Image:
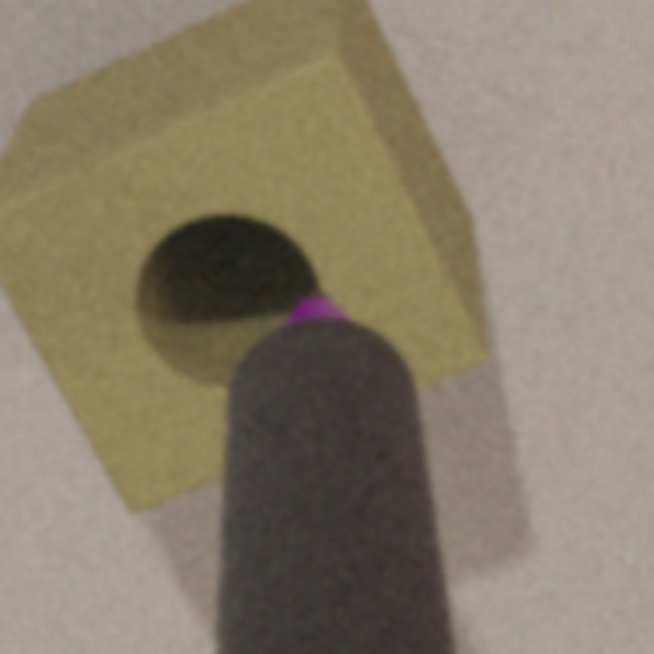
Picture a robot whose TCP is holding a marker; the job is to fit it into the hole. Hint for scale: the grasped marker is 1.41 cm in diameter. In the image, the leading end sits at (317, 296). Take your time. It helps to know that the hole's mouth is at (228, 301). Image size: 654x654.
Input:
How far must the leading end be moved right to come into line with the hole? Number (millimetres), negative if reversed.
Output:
-7.2
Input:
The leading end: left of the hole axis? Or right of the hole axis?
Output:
Right
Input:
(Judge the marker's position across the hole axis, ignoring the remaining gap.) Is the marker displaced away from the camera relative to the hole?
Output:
No
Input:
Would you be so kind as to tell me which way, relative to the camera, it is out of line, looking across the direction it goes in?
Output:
Toward the camera
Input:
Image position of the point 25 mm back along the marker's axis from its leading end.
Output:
(323, 418)
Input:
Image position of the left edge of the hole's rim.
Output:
(135, 289)
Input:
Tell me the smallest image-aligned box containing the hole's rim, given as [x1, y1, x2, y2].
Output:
[135, 213, 322, 388]
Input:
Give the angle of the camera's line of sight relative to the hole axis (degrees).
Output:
21.1
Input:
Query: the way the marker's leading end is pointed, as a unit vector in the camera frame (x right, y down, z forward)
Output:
[-0.06, -0.36, 0.93]
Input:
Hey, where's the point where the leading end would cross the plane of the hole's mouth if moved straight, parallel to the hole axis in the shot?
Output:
(317, 290)
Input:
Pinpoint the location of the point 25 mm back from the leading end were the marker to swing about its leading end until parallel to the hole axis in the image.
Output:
(306, 418)
